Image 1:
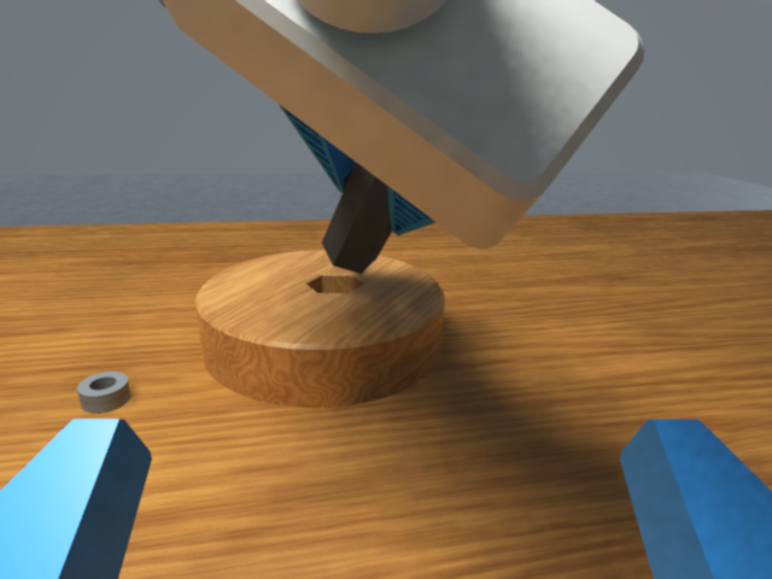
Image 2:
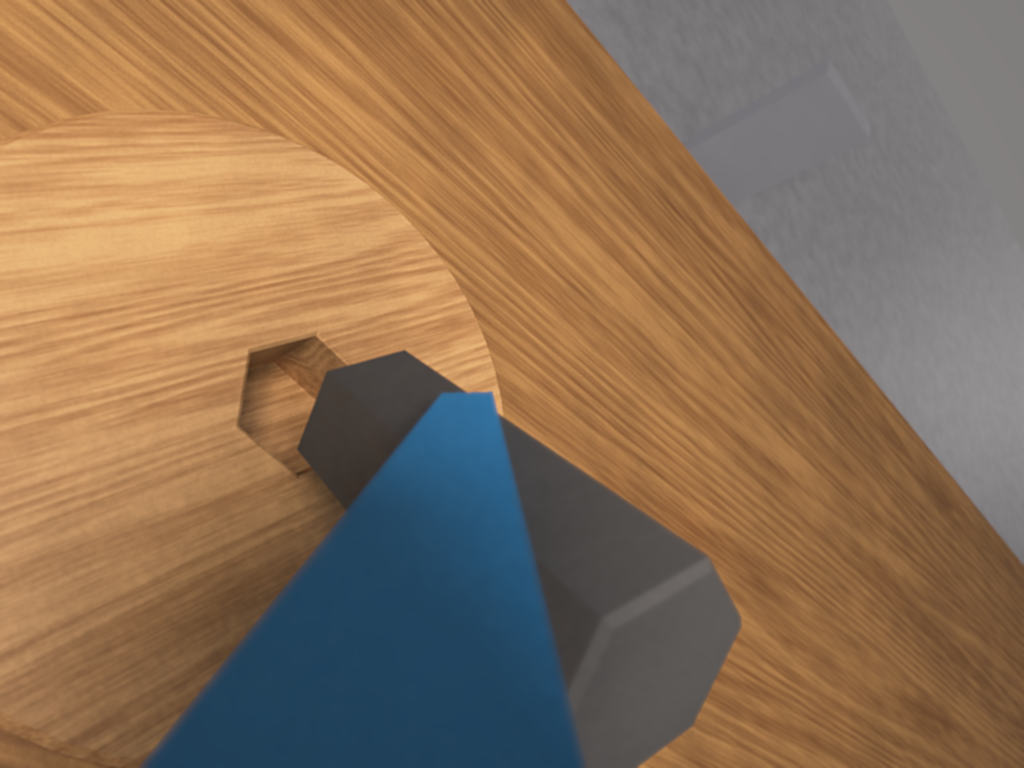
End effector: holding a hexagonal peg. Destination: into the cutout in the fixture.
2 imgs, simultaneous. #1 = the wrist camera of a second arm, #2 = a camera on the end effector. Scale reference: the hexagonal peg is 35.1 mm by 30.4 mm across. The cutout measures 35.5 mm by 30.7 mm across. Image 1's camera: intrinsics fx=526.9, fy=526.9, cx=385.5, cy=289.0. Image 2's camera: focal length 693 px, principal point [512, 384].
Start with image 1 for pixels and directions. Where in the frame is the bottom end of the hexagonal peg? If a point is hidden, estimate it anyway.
[348, 252]

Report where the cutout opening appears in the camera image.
[334, 283]

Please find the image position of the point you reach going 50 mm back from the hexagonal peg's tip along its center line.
[378, 193]

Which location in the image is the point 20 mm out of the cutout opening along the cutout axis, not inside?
[334, 252]

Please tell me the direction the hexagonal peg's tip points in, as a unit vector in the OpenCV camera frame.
[-0.37, 0.58, 0.73]

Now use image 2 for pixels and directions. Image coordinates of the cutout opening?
[309, 402]

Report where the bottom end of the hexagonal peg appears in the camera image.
[373, 421]

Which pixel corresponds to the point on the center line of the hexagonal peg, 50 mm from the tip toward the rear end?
[499, 537]

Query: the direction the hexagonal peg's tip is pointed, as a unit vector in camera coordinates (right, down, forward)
[-0.57, -0.34, 0.75]

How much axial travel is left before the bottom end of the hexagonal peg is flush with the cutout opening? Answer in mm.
22 mm

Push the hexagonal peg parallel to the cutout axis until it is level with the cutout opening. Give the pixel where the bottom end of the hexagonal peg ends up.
[326, 439]

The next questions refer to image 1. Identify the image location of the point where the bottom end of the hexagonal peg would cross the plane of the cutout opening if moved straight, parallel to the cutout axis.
[348, 285]

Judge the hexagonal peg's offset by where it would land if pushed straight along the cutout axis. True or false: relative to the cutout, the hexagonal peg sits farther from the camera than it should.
False

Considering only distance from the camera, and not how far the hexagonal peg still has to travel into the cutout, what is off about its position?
It is too close to the camera

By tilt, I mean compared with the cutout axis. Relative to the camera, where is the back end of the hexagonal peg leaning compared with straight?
Toward the camera

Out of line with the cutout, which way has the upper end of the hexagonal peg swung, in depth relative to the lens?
Toward the lens

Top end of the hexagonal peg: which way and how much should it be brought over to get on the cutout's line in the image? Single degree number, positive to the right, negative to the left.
-18°

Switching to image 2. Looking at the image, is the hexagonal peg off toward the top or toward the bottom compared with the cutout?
It's off toward the bottom of the image.
